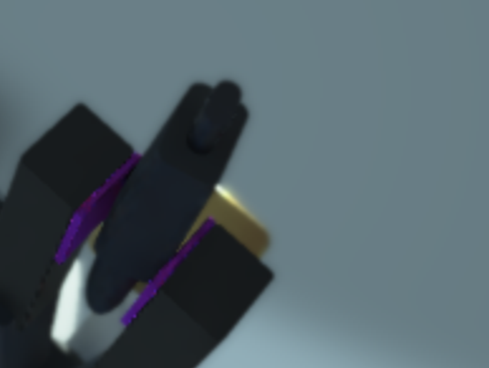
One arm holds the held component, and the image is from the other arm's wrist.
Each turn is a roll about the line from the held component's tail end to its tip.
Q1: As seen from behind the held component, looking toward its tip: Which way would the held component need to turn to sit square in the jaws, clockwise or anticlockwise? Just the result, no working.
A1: anticlockwise
